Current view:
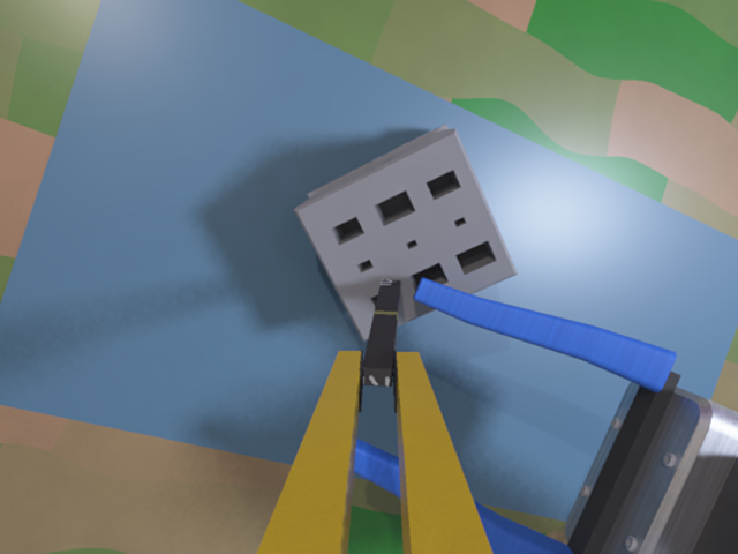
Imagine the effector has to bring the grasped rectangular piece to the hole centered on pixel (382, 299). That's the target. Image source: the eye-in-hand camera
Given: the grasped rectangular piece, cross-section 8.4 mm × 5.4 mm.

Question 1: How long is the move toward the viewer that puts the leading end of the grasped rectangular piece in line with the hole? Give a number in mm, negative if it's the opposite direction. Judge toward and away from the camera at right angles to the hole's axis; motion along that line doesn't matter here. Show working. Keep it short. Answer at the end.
Tip at (390, 285), hole at (382, 299)
Gap along the axis ≈ 0.3 mm
Pushed straight in, it lands at (390, 285)
Its miss has a component of 14.9 px toward the viewer
Scale that way ≈ 2.17 px/mm
Offset = 14.9 / 2.17 = 6.9 mm
Answer: -6.9
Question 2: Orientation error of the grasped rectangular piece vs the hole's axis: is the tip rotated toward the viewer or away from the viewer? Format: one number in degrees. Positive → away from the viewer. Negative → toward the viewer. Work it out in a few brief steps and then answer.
If it were straight, the grasped rectangular piece would be seen about 17° from end-on
It's seen about 18° from end-on
Its tail end leans 18 - 17 = 1° away from the viewer, so its tip points toward the viewer
Answer: -1
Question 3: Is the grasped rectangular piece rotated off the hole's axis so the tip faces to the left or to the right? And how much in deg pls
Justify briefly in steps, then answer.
Tip at (390, 285)
50 mm back along its center line: (384, 330)
If it were straight, that would be at (389, 328)
The difference has a component of 4.9 px to the left
At about 2.95 px/mm, that's 4.9 / 2.95 = 1.7 mm
Its tail end leans asin(1.7 / 50) = 2° that way, so its tip points to the right
Answer: Right, 2°
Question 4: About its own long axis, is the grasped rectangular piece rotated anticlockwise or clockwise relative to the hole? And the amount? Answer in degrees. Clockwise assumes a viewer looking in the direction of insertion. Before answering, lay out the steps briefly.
Across its tip, its midline runs from (382, 285) to (399, 286)
Matched to the hole, that would run from (383, 289) to (398, 282)
So it's rolled about 27° clockwise
Answer: Clockwise, 27°
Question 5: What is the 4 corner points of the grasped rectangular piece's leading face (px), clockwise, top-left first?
(382, 280), (399, 281), (399, 290), (382, 290)
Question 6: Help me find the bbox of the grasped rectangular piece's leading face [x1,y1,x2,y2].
[382, 280, 399, 290]
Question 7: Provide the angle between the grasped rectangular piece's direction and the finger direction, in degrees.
4°
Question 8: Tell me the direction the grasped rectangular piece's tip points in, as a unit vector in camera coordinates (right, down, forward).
[0.09, -0.29, 0.95]
